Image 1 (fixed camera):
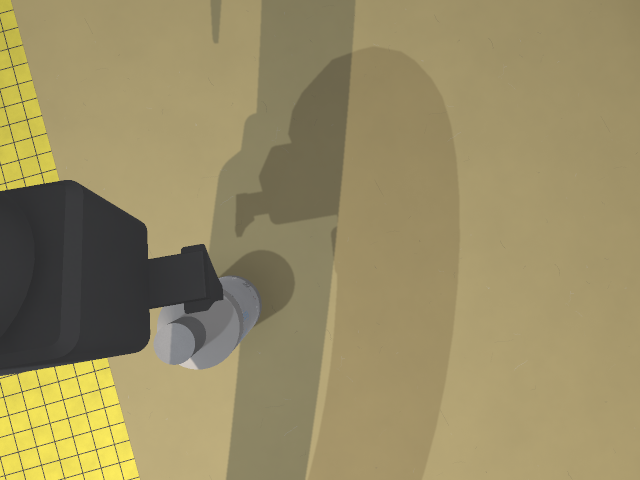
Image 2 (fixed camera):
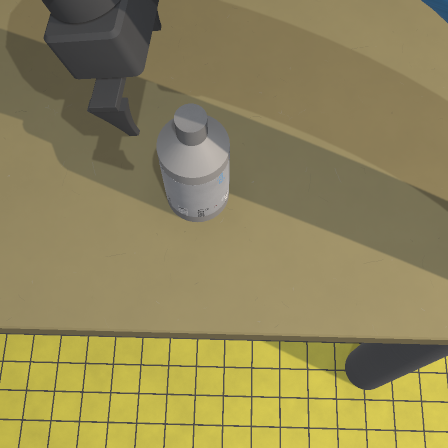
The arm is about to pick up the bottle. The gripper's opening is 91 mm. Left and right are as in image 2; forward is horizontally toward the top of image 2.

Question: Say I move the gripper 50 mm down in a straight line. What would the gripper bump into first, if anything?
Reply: Nothing
